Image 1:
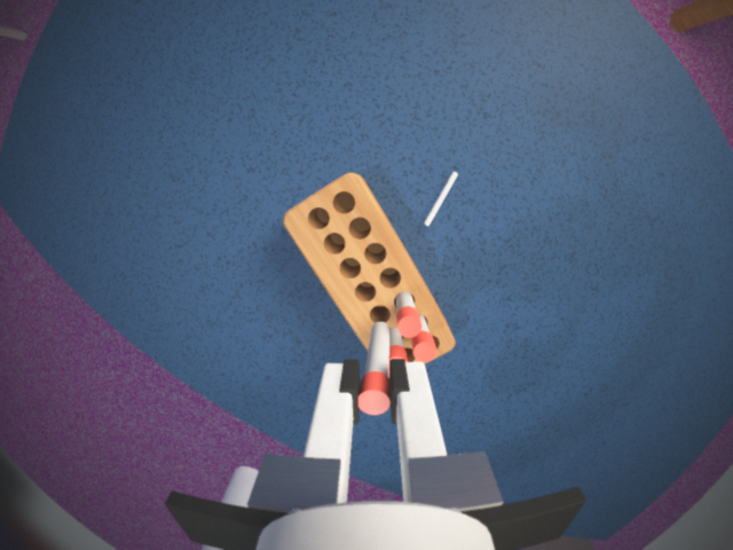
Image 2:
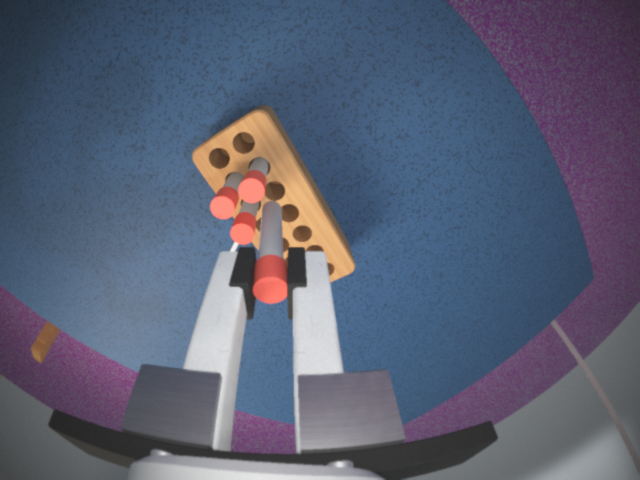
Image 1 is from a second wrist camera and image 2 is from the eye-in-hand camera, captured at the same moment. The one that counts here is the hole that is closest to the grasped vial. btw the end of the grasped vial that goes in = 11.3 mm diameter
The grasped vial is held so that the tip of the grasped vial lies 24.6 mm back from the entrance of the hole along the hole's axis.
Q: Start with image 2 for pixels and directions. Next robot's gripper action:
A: Tilt the grasped vial's back end 3° to the left, pivoting on its leading end. Move the grasped vial 1.0 mm toward the viewer. Then push it straight in.
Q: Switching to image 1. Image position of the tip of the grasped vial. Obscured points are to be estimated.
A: (380, 329)
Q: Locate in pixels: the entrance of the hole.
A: (379, 314)
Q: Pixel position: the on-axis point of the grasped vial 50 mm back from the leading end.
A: (376, 376)
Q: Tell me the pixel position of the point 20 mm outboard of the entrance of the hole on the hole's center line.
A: (380, 327)
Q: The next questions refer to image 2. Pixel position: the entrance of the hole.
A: (274, 191)
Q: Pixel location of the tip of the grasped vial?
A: (271, 208)
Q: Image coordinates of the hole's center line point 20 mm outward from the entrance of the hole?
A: (272, 203)
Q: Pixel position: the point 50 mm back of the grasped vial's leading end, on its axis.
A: (270, 259)
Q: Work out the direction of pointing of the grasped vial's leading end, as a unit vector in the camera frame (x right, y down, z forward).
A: [-0.13, -0.53, 0.84]
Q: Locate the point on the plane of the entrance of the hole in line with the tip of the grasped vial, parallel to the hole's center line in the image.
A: (274, 192)
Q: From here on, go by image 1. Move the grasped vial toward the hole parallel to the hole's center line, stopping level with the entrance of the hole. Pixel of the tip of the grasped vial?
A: (380, 313)
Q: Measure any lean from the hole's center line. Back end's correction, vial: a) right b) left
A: a
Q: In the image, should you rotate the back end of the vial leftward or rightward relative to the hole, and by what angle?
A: Rightward, 3°
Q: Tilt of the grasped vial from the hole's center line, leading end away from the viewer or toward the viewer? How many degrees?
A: 0°
